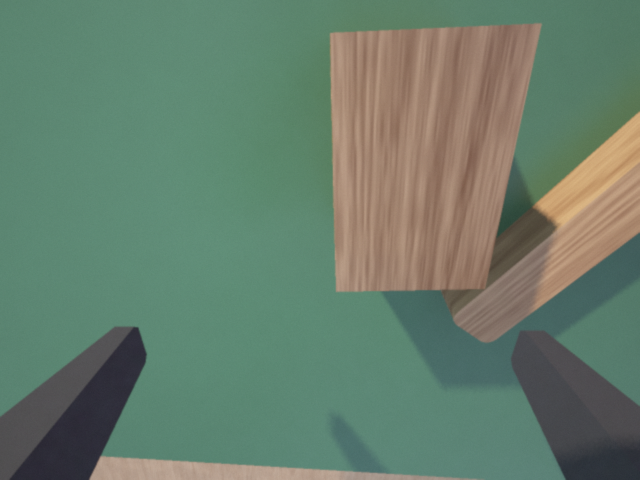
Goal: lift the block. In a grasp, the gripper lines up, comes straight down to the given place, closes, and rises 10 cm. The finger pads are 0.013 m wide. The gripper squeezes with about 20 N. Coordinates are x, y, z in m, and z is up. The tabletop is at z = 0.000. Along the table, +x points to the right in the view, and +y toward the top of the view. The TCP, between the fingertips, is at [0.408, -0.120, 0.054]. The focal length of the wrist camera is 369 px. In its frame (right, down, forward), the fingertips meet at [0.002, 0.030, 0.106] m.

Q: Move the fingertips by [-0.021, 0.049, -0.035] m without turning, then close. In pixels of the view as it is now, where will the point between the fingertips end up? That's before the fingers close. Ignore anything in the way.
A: [261, 141]

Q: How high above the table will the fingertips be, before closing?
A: 0.019 m

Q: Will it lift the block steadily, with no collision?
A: No

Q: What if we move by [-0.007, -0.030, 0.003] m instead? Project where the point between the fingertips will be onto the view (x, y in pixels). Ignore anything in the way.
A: [305, 420]

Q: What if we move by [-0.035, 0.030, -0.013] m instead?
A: [204, 227]
